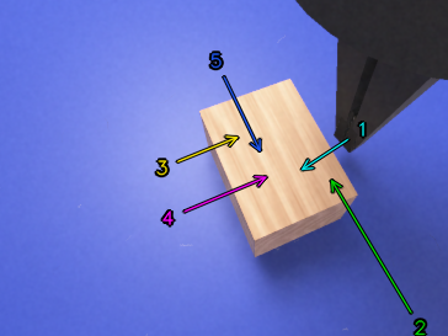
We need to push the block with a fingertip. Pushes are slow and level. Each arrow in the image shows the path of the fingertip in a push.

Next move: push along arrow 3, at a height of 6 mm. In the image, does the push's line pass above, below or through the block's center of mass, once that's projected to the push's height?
Above it

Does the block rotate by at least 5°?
Yes.
